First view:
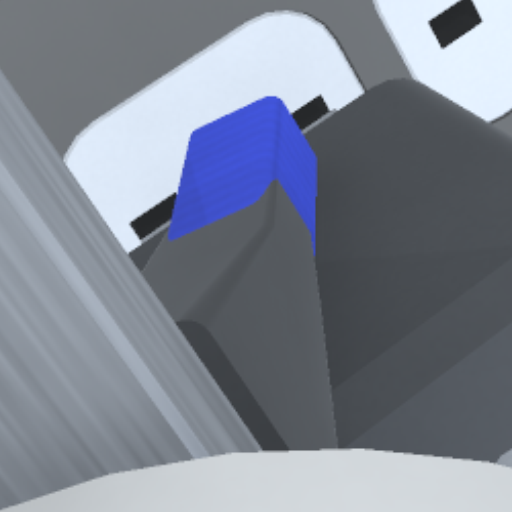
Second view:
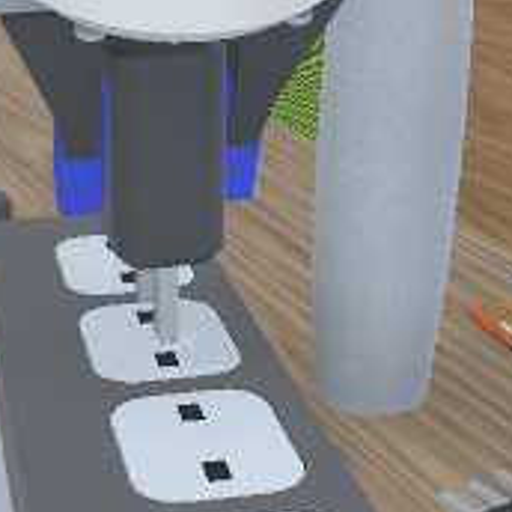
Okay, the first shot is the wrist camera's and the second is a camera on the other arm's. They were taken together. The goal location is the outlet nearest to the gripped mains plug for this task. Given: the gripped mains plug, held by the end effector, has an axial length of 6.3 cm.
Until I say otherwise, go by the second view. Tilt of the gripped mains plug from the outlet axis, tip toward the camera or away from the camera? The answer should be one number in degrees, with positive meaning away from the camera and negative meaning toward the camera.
0
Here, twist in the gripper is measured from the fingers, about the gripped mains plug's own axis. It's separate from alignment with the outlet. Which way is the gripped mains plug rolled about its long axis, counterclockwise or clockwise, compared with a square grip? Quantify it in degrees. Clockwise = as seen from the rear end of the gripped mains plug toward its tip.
0°
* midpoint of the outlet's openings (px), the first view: (235, 171)
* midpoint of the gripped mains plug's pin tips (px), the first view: (245, 184)
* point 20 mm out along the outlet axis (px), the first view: (283, 228)
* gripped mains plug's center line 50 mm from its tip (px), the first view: (412, 381)
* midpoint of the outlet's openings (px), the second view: (156, 337)
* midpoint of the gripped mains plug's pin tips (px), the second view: (156, 315)
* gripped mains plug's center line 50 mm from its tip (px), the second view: (151, 83)
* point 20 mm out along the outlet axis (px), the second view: (155, 251)
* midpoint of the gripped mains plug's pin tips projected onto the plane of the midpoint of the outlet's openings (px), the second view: (156, 337)
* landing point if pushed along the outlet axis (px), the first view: (234, 171)
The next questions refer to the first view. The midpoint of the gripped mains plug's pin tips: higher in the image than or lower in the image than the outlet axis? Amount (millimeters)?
0.0 mm
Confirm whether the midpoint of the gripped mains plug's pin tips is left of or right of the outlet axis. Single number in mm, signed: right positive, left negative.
0.0
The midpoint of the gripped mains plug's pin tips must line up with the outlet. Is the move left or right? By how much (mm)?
0.0 mm
